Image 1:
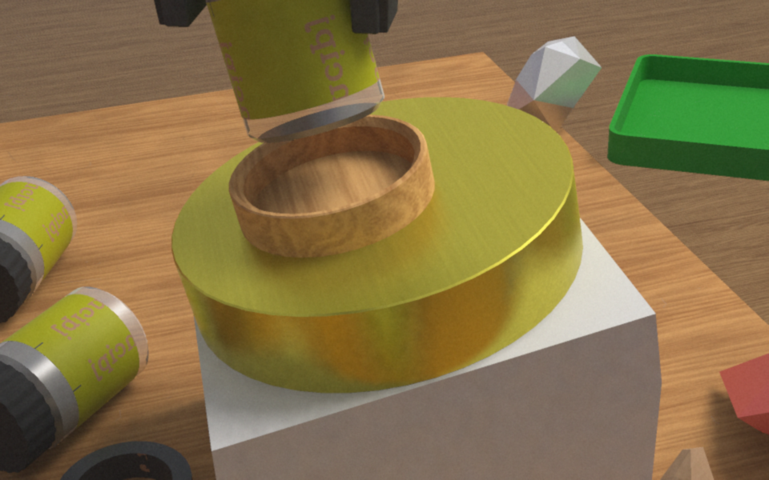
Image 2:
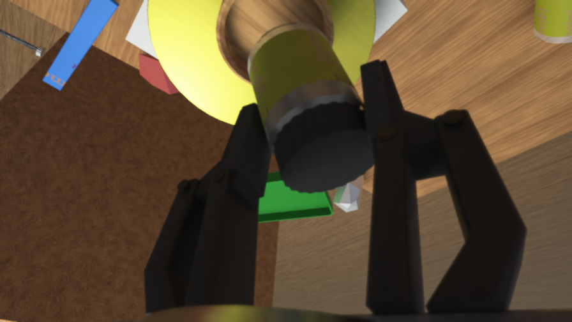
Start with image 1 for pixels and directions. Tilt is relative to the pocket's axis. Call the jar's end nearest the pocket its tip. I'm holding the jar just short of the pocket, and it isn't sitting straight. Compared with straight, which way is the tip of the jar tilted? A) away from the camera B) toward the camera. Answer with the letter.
B

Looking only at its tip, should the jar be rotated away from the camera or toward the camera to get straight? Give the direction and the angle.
Away from the camera, 15°

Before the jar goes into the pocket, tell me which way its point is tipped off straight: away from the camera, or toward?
Toward

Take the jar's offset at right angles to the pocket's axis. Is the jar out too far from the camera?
Yes

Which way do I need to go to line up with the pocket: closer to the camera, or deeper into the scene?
Closer to the camera.
